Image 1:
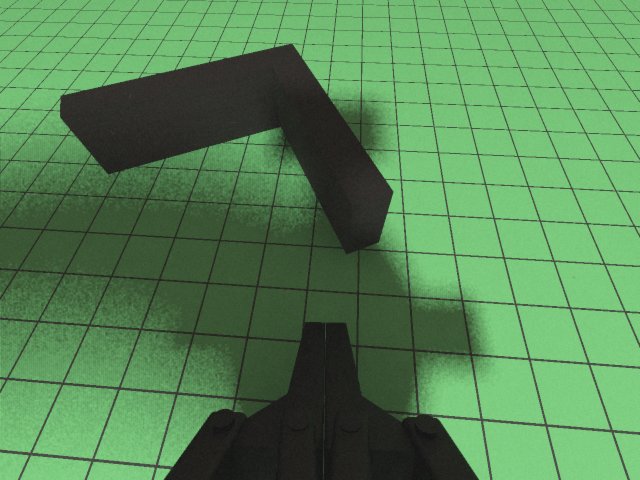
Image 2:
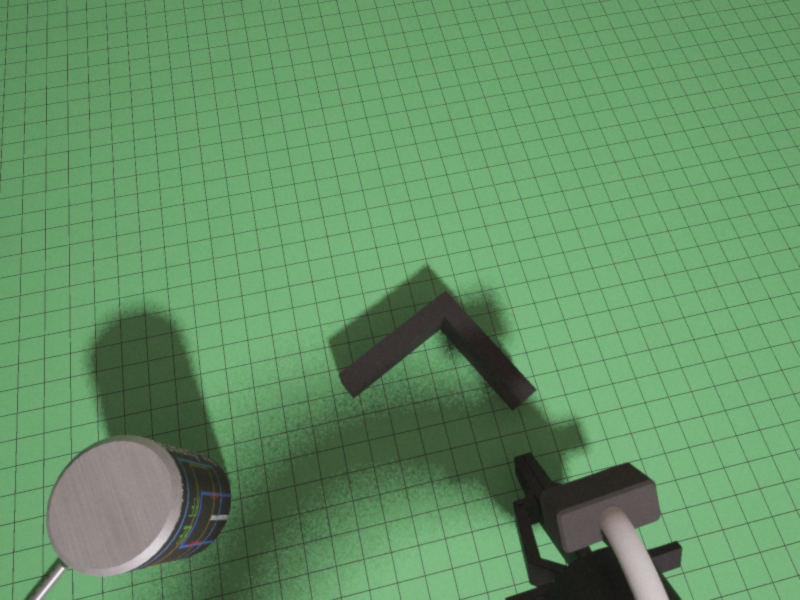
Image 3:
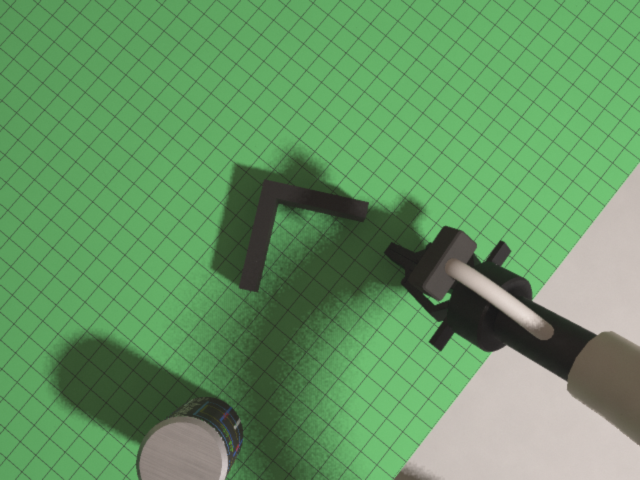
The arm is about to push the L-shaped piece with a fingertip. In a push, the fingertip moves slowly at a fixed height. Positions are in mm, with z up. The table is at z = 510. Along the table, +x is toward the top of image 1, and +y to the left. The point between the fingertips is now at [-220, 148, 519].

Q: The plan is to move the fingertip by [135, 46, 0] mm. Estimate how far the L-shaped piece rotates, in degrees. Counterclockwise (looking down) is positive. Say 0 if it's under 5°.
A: 0

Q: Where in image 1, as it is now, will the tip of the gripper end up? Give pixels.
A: [241, 98]

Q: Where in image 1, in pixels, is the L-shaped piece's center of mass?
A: [252, 127]

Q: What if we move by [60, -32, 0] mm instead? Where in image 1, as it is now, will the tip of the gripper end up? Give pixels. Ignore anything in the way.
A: [397, 204]
